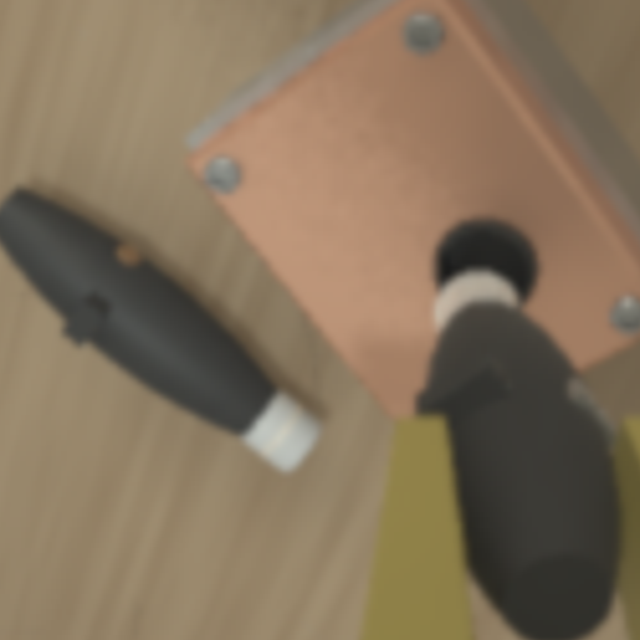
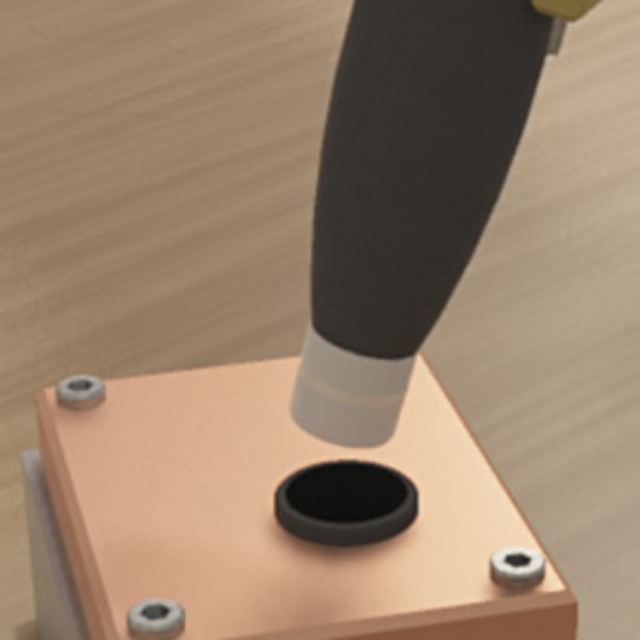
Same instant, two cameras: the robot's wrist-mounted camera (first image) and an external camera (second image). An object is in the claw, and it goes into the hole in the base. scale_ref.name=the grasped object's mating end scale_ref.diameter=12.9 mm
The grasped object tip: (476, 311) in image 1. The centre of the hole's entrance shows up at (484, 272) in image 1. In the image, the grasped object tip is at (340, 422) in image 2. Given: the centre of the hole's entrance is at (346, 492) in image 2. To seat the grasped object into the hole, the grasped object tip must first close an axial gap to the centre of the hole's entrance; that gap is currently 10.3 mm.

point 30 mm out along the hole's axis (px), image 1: (457, 365)
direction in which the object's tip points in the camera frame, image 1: [-0.01, -0.27, 0.96]
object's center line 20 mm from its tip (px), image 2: (383, 268)
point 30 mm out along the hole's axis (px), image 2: (342, 261)
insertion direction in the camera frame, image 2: [0.02, 0.87, 0.49]
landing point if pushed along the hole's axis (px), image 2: (342, 499)
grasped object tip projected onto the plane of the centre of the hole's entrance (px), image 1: (485, 282)
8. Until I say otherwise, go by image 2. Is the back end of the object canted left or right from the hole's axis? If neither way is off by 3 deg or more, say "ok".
right
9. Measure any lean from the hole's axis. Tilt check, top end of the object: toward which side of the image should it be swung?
Left
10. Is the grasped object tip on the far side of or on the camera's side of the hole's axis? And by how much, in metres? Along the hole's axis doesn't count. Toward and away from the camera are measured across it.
0.0016 m to the camera's side
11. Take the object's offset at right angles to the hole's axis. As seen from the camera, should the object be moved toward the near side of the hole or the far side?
far
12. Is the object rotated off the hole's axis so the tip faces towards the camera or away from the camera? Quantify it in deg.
1 deg towards
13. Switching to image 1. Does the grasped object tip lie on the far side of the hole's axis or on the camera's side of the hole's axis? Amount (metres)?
0.0016 m to the far side
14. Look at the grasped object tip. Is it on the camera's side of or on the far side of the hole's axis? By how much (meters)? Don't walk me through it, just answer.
0.0016 m to the far side
